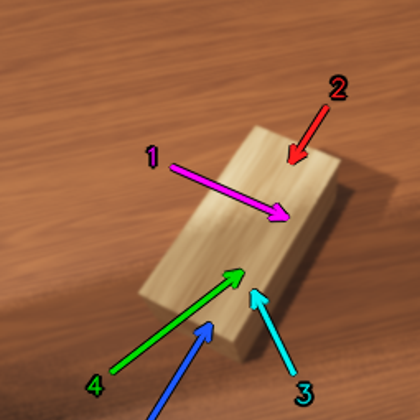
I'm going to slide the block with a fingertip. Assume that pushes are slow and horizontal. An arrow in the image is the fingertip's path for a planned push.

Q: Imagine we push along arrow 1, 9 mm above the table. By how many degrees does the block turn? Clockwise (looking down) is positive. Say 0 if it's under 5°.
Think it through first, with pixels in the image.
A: The push goes from (172, 167) to (285, 217).
In the image, it goes mostly right.
The center of mass is at (248, 241). Projected to the push's height, it's at (249, 247).
The push's line passes above the center of mass.
Pushing right, above the center of mass, turns it clockwise.
Answer: 45
